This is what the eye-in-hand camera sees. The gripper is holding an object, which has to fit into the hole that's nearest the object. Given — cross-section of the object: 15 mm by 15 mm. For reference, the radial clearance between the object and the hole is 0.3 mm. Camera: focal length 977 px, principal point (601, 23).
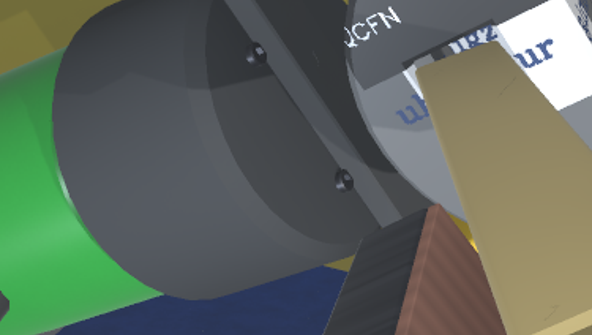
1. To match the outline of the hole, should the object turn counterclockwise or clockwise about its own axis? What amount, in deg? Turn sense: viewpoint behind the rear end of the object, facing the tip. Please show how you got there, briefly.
Across its tip, its midline runs from (428, 110) to (512, 78)
Matched to the hole, that would run from (432, 118) to (508, 70)
So it's rolled about 12° clockwise
Answer: Counterclockwise, 12 deg

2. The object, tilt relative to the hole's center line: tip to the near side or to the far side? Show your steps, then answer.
Tip at (470, 94)
50 mm back along its center line: (524, 190)
If it were straight, that would be at (421, 296)
The difference has a component of 105.8 px to the near side
At about 6.56 px/mm, that's 105.8 / 6.56 = 16.1 mm
Its rear end leans asin(16.1 / 50) = 19° that way, so its tip points to the far side
Answer: Far side

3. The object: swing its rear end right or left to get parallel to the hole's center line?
Left

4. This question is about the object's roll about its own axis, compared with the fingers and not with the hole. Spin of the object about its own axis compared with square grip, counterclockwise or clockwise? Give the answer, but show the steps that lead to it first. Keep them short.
Across its tip, its midline runs from (428, 110) to (512, 78)
Square in the fingers, that would run from (432, 118) to (508, 70)
So it's rolled about 12° clockwise
Answer: Clockwise

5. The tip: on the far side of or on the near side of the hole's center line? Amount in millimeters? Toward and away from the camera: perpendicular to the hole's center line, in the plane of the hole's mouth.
Far side, 0.2 mm

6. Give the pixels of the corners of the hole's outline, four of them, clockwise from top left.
(411, 65), (489, 27), (535, 98), (458, 134)

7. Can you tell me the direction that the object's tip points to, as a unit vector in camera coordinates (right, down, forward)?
[-0.26, -0.16, 0.95]

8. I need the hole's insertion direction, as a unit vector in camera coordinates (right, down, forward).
[0.00, -0.43, 0.90]

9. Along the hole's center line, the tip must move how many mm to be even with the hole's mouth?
3.8 mm

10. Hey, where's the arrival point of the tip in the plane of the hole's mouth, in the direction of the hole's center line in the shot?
(473, 83)
